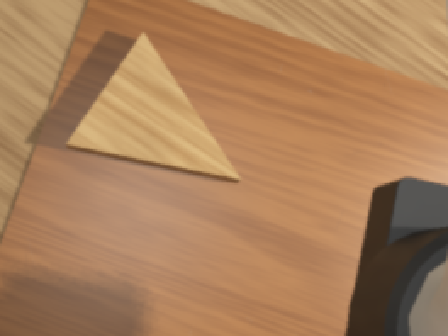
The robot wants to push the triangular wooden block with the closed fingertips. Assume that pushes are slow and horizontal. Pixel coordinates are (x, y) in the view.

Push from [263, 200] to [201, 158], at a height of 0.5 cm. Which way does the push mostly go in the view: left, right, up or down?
left

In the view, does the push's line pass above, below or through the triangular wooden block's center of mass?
Through it

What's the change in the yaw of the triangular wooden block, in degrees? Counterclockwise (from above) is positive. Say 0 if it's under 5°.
0
